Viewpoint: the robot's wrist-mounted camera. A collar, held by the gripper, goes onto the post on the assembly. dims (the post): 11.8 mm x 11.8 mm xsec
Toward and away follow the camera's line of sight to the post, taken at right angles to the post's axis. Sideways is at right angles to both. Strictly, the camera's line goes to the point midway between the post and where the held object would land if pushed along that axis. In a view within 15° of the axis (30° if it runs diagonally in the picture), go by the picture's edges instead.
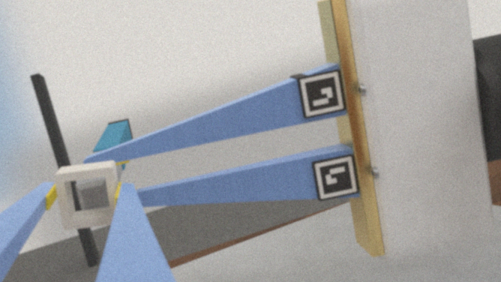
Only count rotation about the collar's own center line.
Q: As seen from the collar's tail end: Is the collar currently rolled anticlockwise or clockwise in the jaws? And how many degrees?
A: anticlockwise, 8°
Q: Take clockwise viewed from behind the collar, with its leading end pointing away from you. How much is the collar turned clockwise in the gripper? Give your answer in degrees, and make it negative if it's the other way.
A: -8
